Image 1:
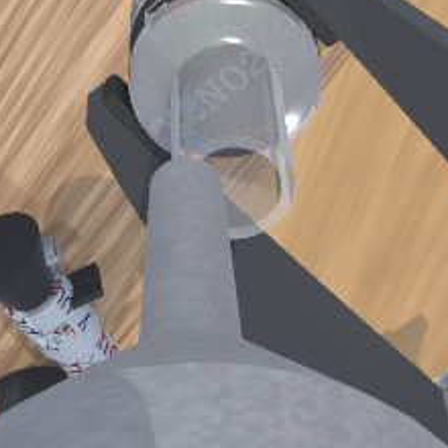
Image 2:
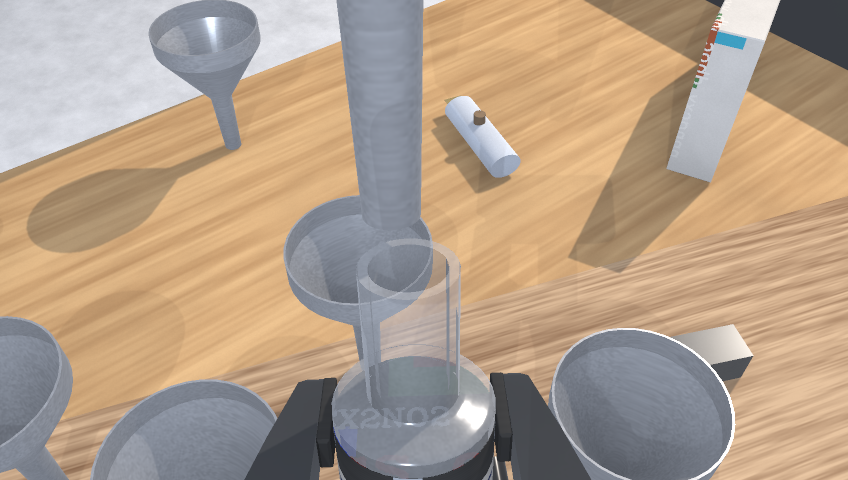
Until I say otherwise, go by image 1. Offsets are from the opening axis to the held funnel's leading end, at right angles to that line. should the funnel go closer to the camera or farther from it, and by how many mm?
farther from the camera, 3.9 mm
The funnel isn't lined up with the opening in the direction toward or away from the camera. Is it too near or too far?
Too near
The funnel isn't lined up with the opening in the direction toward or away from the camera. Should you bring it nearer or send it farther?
Farther
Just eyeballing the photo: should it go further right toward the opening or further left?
It should go further right.
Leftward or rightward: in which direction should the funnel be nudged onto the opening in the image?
Rightward
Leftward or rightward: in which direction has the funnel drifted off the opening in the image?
Leftward
